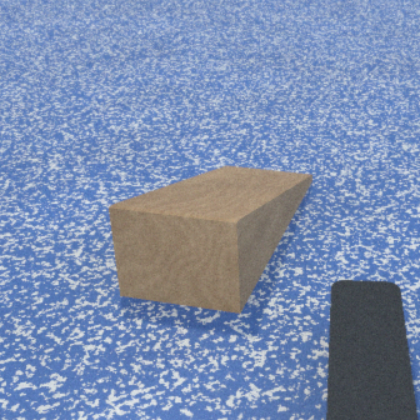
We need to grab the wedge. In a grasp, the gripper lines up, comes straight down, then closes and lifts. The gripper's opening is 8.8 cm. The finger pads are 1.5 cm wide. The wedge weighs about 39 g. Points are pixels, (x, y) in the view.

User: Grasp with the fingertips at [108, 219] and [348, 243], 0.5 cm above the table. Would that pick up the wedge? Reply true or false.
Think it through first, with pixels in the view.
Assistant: Way in: clear.
The fingers overlap it by 1.8 cm from their tips.
Width at the pads: 3.9 cm
Once gripped, the pads press on it head-on.
Weight: about 39 g
Center of mass: [218, 220], 0.3 cm horizontally from the middle of where it's gripped
The pads can hold that.
Answer: true
